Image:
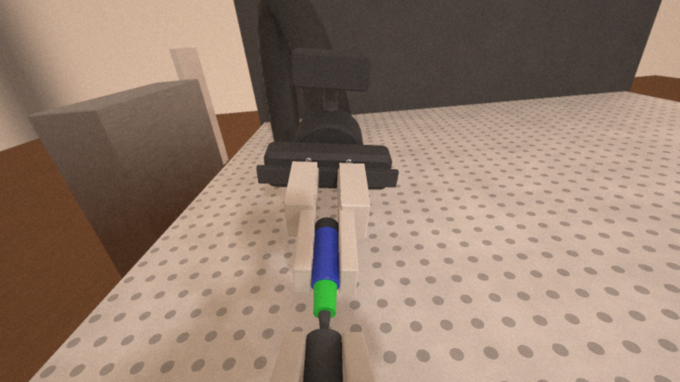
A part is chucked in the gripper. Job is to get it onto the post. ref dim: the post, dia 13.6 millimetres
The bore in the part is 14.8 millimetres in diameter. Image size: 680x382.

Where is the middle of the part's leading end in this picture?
(324, 337)

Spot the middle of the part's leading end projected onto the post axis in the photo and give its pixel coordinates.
(324, 337)

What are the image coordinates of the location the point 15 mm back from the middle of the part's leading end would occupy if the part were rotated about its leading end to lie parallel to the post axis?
(323, 370)

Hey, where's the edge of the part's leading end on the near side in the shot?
(324, 328)

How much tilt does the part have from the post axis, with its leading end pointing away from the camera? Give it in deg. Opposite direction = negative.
+1

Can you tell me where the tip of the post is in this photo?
(324, 333)

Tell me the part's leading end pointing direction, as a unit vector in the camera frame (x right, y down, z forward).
[-0.02, -0.59, 0.81]

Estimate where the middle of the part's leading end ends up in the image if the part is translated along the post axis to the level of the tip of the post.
(324, 333)
